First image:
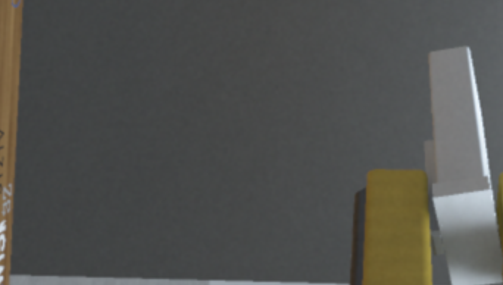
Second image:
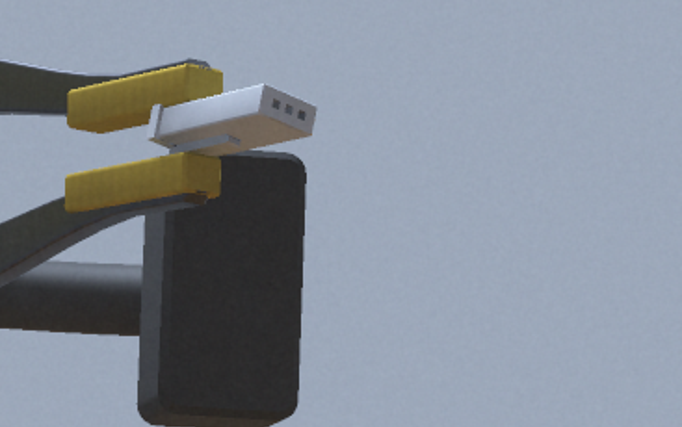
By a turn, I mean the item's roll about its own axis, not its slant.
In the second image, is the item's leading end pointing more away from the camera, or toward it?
toward
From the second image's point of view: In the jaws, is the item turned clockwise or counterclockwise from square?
clockwise
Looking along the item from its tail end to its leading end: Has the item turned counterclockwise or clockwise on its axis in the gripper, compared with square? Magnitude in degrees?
counterclockwise, 11.6 deg
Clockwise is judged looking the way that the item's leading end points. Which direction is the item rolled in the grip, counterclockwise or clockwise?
counterclockwise
